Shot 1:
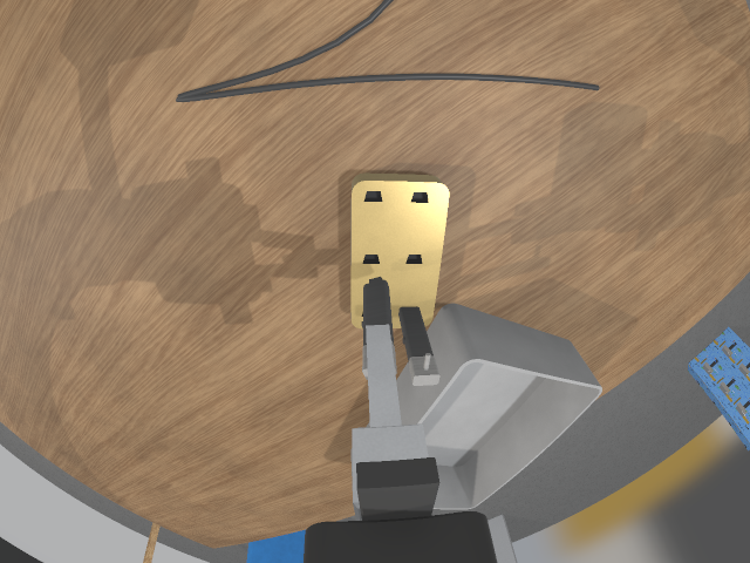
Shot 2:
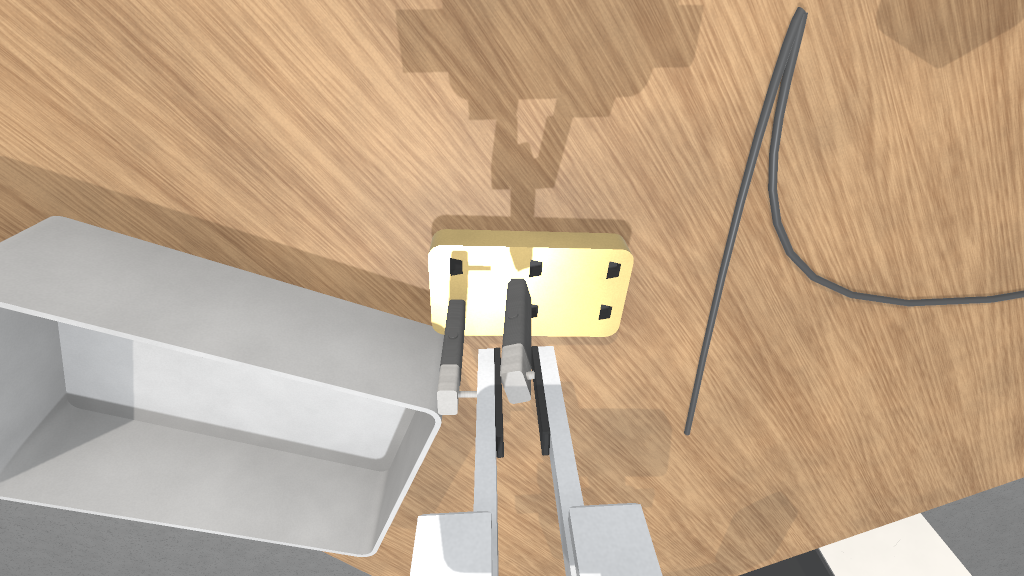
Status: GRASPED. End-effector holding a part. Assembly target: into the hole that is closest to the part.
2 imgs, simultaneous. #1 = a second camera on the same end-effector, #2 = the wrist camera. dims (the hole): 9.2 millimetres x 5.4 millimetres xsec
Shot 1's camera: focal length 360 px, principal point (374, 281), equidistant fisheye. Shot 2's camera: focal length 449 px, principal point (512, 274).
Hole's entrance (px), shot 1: (371, 259)
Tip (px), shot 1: (376, 281)
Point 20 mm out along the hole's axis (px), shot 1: (374, 278)
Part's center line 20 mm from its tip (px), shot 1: (377, 306)
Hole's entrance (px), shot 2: (535, 268)
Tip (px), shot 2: (519, 285)
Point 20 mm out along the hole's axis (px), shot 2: (540, 295)
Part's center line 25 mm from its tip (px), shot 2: (518, 320)
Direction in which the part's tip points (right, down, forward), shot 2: [0.04, -0.49, 0.87]
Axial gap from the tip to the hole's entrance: 0.010 m
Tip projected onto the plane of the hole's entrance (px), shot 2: (518, 272)
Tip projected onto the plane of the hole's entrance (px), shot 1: (374, 271)
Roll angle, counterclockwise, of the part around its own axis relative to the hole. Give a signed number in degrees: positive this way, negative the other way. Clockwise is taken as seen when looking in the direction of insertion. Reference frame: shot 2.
19
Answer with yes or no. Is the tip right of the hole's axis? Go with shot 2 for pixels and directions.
No
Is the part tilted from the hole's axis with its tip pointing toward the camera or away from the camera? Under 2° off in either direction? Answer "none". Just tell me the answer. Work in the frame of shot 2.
Away
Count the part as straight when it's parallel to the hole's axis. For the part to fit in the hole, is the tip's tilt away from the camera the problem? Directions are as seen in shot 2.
Yes
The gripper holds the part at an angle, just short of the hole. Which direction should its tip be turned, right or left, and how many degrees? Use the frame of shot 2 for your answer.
Left, 4 degrees
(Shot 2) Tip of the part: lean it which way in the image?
Left
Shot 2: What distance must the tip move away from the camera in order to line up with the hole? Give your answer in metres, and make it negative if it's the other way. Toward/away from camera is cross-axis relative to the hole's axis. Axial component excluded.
-0.001
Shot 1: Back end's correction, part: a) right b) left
a
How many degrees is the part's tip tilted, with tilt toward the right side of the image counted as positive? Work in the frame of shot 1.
3°
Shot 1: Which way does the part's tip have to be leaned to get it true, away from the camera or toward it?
Away
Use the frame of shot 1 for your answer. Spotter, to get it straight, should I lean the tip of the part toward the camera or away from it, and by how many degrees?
Away from the camera, 4°
